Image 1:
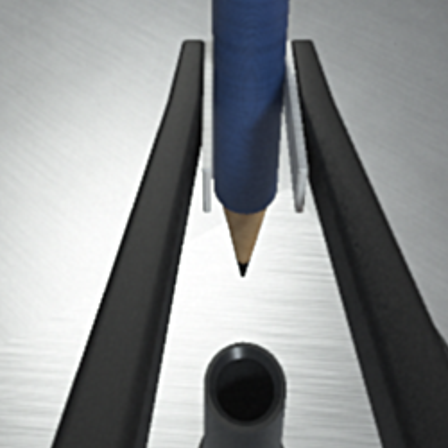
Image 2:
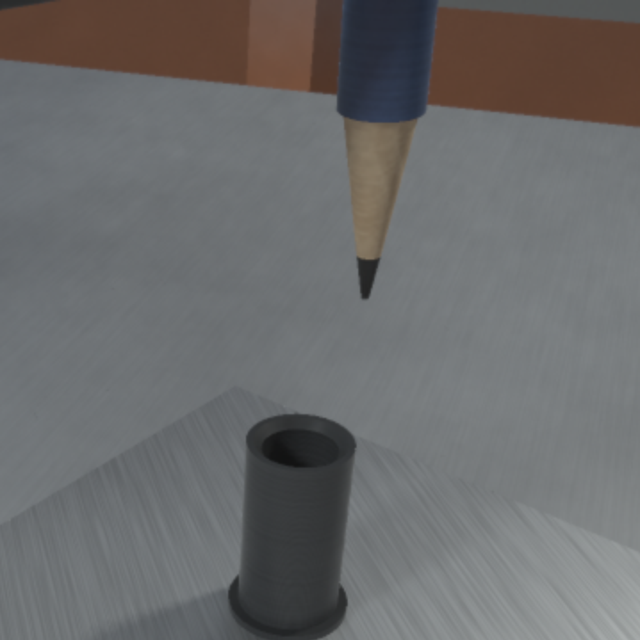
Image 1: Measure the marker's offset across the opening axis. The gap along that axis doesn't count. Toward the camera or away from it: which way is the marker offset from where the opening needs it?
Away
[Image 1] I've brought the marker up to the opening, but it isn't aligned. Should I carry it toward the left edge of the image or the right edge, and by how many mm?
The right edge, 1.6 mm
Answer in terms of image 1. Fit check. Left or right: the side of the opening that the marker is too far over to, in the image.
Left
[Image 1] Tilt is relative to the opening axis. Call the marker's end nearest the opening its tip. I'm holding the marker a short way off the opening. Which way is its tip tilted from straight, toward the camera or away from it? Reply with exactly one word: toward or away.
away
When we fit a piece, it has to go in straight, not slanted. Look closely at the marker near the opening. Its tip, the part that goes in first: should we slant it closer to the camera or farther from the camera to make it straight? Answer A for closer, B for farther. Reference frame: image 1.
A
